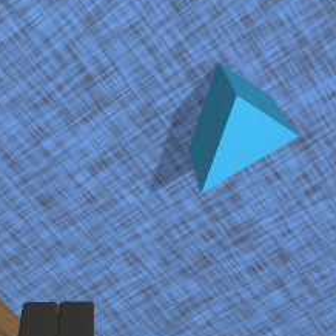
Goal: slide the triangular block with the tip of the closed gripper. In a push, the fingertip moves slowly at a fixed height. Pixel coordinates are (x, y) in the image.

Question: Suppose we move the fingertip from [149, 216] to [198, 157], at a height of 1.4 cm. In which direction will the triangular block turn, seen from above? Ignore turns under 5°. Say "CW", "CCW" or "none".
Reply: none

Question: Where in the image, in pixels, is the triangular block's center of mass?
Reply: [234, 122]

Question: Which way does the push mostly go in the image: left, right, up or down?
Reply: up
